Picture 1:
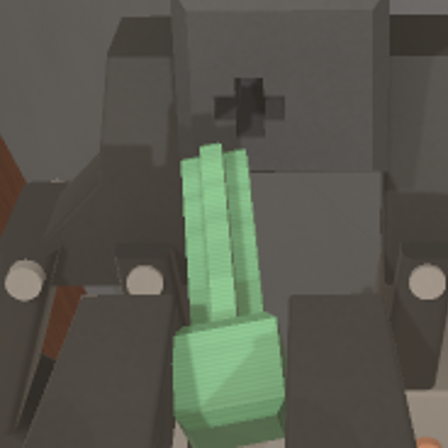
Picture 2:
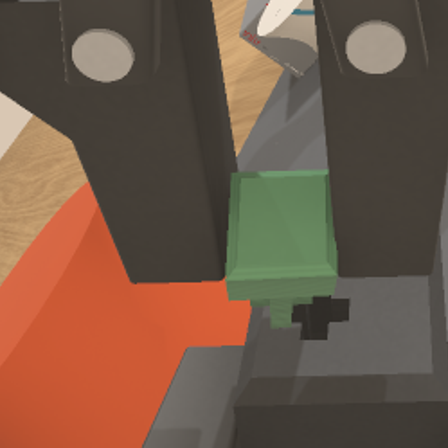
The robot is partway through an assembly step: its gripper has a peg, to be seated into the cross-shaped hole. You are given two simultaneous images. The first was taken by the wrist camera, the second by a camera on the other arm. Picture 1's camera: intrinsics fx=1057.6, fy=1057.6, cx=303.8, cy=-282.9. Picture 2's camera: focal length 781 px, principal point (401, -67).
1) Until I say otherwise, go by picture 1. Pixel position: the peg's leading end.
(214, 157)
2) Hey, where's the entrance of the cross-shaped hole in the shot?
(249, 108)
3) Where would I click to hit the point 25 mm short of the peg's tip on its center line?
(236, 418)
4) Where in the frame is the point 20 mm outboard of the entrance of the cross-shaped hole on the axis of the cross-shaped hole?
(237, 243)
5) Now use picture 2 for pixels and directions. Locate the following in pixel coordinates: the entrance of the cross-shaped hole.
(316, 310)
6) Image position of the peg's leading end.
(281, 295)
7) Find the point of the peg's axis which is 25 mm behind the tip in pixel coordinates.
(282, 223)
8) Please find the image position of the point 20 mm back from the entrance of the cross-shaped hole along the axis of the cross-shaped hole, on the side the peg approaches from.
(303, 188)
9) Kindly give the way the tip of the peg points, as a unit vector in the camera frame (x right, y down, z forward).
[-0.12, 0.63, 0.77]
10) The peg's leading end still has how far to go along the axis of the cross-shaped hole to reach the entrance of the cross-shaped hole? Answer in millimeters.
5.4 mm
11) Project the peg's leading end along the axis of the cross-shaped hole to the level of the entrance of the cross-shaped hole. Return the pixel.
(285, 326)
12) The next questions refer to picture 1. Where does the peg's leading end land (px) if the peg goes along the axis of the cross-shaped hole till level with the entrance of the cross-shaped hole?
(218, 124)
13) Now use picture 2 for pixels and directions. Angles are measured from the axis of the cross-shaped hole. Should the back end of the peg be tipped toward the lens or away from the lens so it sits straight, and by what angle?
Away from the lens, 26°
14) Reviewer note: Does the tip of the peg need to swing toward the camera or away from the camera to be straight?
The tip needs to swing 26° toward the camera.
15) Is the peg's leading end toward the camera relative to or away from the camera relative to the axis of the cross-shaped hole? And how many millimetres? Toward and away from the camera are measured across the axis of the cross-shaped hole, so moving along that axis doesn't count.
toward, 1.4 mm
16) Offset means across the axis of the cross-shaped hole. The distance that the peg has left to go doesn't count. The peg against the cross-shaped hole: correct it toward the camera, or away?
away
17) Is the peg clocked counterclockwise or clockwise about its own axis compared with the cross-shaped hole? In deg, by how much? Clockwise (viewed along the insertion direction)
counterclockwise, 6 degrees
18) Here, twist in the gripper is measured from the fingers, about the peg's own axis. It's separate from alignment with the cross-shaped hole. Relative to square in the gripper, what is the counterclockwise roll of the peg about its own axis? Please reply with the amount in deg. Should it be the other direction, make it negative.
4
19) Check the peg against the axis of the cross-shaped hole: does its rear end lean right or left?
right
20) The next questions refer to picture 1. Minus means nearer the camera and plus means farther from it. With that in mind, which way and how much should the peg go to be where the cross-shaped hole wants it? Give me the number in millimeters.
-2.6 mm
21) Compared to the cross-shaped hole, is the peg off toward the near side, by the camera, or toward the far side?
Toward the far side, 2.6 mm.
